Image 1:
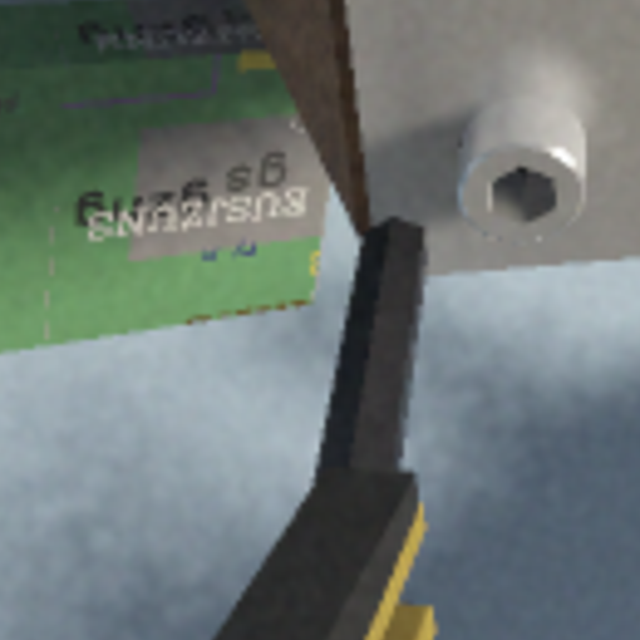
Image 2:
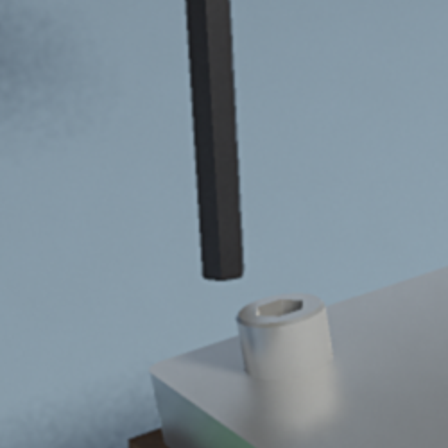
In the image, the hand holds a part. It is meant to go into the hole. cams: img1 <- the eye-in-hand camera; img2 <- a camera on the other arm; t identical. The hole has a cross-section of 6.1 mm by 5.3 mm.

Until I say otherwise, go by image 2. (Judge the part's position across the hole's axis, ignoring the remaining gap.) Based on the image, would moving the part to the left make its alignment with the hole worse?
Yes

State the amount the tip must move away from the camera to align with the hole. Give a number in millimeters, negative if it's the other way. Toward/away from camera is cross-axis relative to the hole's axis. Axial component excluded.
-8

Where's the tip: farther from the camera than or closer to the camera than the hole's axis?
farther

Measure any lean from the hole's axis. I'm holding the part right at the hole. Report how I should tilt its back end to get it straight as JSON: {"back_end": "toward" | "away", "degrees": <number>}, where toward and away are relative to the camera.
{"back_end": "toward", "degrees": 3}

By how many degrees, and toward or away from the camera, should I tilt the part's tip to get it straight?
3 degrees, away from the camera.

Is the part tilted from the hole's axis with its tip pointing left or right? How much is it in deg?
left, 7°

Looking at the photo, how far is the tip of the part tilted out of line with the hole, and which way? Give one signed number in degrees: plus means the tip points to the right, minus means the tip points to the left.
-7°
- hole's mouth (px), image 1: [522, 196]
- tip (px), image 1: [395, 243]
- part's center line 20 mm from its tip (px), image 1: [369, 402]
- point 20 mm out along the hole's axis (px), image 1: [518, 373]
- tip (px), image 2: [223, 276]
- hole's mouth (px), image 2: [279, 307]
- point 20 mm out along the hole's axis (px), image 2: [250, 135]
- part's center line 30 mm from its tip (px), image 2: [209, 17]
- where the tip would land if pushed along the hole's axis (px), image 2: [226, 294]
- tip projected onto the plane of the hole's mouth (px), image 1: [398, 225]

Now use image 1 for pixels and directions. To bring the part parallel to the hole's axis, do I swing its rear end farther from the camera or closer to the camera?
farther

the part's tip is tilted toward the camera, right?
no

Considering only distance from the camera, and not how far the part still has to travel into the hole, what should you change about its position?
Move it closer to the camera

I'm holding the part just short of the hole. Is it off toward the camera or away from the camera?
It's off away from the camera.

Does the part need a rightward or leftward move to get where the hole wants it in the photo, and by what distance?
Rightward, 10 mm
